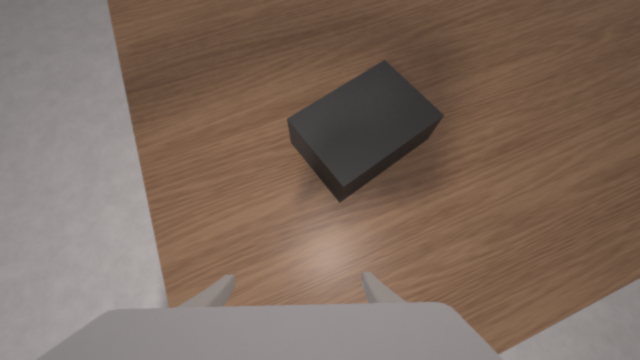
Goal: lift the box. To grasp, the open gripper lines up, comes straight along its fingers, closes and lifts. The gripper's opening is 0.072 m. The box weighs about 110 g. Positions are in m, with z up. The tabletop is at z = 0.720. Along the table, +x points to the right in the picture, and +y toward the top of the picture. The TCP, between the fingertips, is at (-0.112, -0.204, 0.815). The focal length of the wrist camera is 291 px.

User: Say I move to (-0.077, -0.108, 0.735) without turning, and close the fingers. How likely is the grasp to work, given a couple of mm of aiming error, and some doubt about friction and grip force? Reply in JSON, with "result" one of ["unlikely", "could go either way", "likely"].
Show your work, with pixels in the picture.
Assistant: Open fingertips: (304, 179) and (380, 178)
Their height above the table: 0.015 m
Way in: clear.
The fingers overlap it by 0.033 m from their tips.
They meet a corner or a slope.
That's too steep for friction to hold.
Answer: {"result": "unlikely"}
